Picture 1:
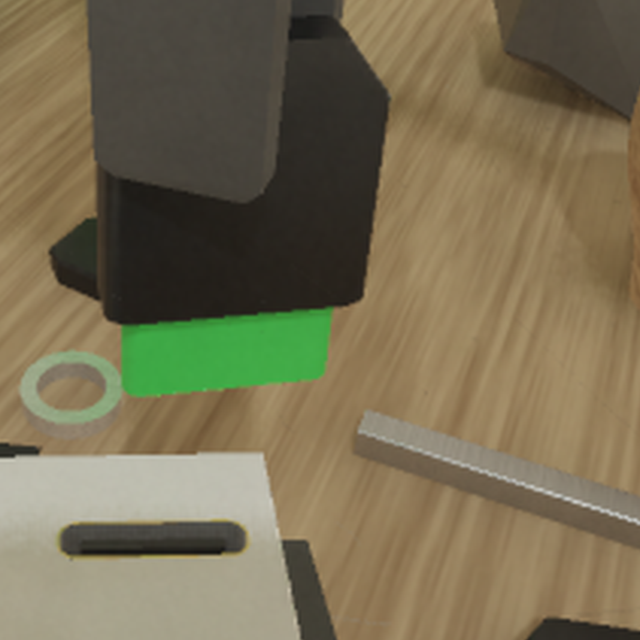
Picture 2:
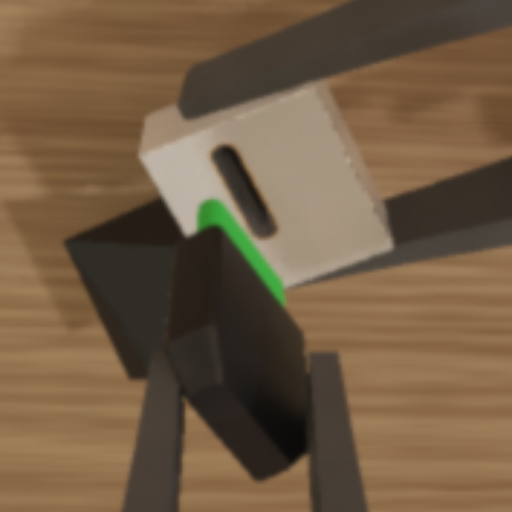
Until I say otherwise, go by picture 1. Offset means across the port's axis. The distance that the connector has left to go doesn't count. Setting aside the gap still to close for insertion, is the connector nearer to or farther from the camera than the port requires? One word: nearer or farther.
nearer
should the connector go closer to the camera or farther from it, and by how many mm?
farther from the camera, 2 mm
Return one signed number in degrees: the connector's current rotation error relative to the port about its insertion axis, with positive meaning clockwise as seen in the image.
-7.1
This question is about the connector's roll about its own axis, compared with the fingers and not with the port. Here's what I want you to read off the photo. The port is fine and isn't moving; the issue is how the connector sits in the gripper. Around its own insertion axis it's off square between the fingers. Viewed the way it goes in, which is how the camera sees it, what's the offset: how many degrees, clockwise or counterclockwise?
32.0 degrees counterclockwise
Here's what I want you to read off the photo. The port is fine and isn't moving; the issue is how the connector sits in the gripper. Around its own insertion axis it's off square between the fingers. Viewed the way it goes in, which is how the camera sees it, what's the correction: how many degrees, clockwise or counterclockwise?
32.0 degrees clockwise
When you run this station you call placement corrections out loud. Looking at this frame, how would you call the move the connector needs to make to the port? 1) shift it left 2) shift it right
1
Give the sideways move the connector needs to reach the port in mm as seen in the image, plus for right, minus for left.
-7 mm
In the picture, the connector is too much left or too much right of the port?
Too much right
